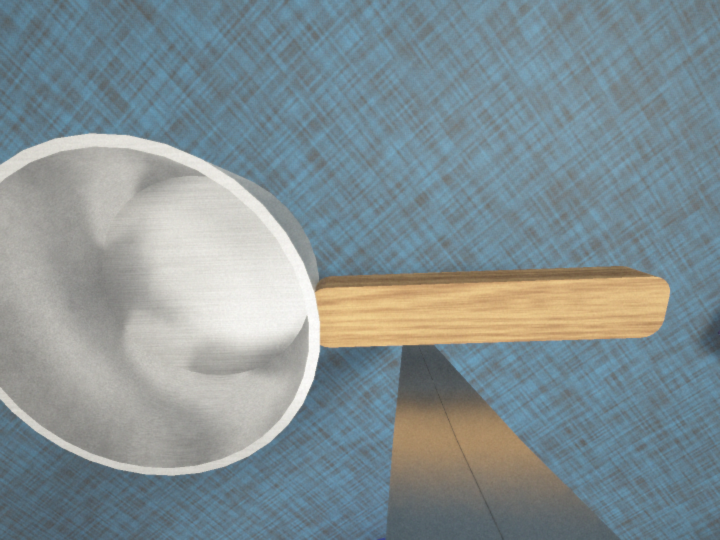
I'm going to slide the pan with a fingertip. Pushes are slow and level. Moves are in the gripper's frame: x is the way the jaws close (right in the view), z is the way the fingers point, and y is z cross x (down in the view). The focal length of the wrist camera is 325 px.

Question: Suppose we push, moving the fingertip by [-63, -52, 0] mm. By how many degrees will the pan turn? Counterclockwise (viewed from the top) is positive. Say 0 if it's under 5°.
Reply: 33
